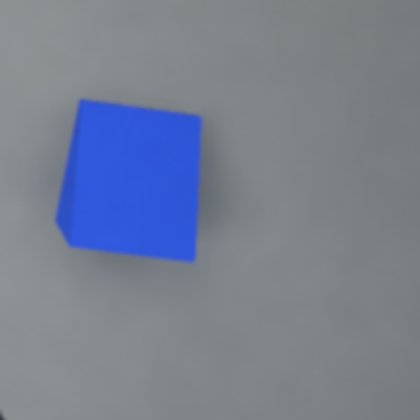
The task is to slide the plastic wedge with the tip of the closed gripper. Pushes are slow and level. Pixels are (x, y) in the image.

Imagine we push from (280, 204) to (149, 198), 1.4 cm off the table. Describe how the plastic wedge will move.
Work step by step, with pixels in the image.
In the image, it goes mostly left.
The center of mass is at (128, 192). Projected to the push's height, it's at (133, 197).
The push's line passes through the center of mass.
Pushing left, through the center of mass, slides it with almost no turn.
Answer: It slides along with almost no turn.
